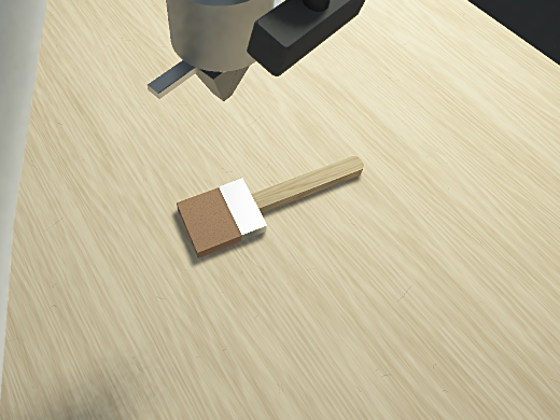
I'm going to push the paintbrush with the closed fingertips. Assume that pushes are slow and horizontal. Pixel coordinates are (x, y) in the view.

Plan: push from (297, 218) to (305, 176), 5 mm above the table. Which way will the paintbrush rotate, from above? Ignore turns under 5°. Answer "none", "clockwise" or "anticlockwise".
anticlockwise

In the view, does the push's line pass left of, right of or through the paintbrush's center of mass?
Right of it

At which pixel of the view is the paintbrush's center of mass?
(255, 204)

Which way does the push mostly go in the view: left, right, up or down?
up
